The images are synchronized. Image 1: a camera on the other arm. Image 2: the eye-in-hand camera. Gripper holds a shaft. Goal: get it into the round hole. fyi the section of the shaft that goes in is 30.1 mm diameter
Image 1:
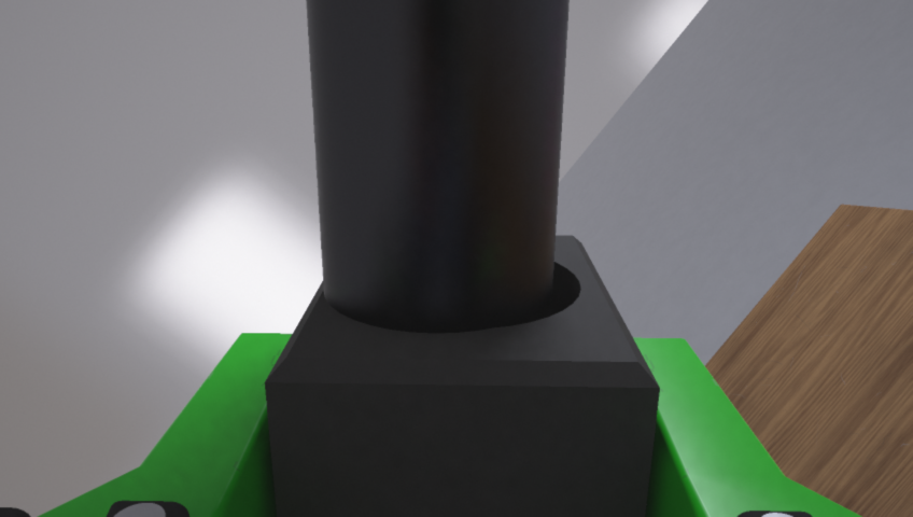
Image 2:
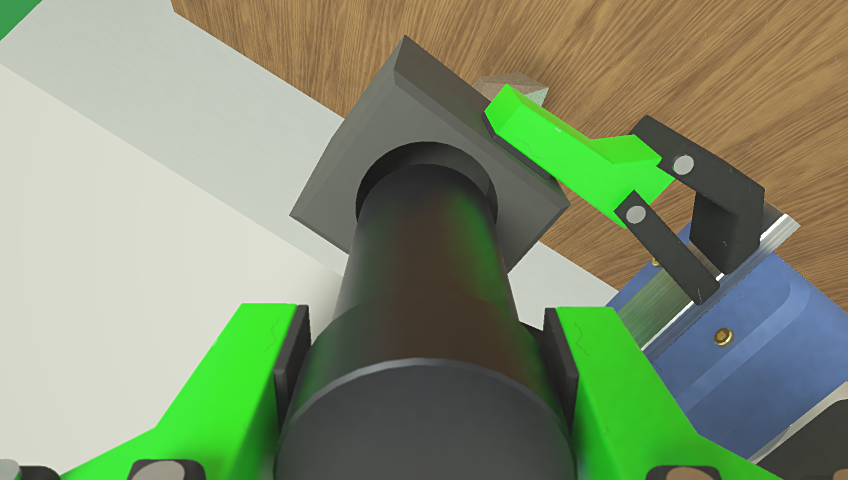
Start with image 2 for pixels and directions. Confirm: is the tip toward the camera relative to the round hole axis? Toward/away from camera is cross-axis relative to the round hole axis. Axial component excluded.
no
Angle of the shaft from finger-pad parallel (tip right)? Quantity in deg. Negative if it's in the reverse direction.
0
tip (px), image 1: [438, 284]
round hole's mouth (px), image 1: [463, 280]
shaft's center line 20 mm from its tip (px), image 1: [438, 133]
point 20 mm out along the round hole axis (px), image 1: [465, 132]
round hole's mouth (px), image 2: [426, 210]
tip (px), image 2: [425, 228]
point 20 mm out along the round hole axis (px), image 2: [426, 248]
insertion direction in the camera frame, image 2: [0.01, -0.41, 0.91]
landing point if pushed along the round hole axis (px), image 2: [425, 227]
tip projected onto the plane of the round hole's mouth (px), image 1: [438, 286]
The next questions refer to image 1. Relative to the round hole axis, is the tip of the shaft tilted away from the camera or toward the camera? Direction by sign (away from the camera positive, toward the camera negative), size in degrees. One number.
0
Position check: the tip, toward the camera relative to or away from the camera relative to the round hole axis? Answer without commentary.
toward
